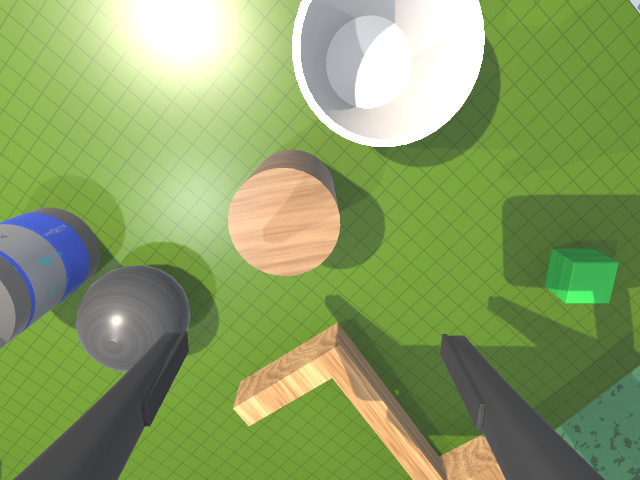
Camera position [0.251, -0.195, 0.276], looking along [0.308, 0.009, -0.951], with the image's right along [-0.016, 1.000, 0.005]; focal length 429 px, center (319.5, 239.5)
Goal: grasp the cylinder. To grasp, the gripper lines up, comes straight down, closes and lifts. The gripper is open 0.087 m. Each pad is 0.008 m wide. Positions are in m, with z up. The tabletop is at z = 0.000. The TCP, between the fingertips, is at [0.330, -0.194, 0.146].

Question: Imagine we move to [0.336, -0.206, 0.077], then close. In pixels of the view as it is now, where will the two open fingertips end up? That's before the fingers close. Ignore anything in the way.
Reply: [204, 277] and [378, 279]

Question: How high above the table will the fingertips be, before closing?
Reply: 0.077 m

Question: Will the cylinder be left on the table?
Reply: Yes.
